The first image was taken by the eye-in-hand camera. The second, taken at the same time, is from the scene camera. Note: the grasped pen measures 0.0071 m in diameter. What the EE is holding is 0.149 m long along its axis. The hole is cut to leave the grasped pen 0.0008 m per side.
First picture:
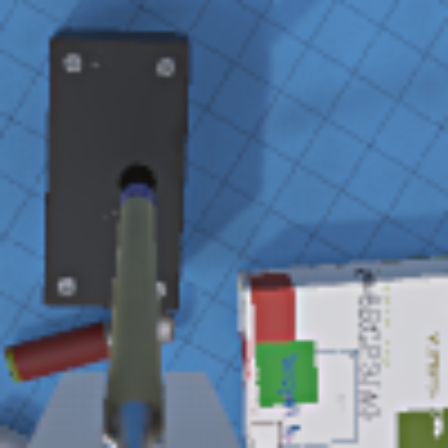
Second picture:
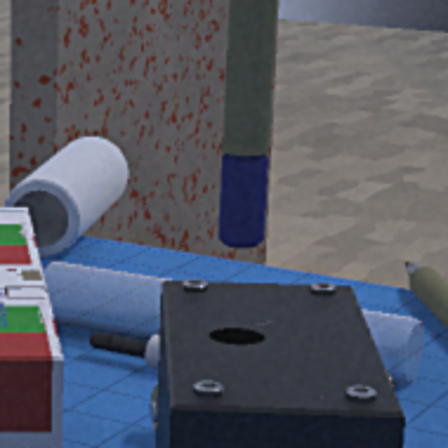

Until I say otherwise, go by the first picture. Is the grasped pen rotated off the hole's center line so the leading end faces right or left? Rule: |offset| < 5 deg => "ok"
ok
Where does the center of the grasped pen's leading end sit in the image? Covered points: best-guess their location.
(137, 197)
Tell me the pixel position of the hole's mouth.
(137, 182)
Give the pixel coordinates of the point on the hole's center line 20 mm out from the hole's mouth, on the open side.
(137, 199)
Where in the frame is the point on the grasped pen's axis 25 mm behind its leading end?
(137, 223)
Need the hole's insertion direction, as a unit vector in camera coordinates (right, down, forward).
[0.00, -0.15, 0.99]
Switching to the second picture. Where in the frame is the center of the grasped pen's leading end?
(240, 244)
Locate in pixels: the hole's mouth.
(236, 336)
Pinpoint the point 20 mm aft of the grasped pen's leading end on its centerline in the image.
(247, 118)
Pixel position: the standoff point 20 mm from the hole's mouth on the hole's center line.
(242, 213)
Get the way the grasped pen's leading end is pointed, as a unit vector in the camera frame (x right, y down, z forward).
[0.01, 0.96, 0.28]
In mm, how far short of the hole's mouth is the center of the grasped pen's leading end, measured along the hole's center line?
14.9 mm
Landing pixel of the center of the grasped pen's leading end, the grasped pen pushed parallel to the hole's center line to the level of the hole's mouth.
(236, 335)
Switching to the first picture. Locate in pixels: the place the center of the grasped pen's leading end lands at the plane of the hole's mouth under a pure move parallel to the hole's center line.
(137, 185)
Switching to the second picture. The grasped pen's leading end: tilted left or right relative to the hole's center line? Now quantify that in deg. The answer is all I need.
0.3 deg left
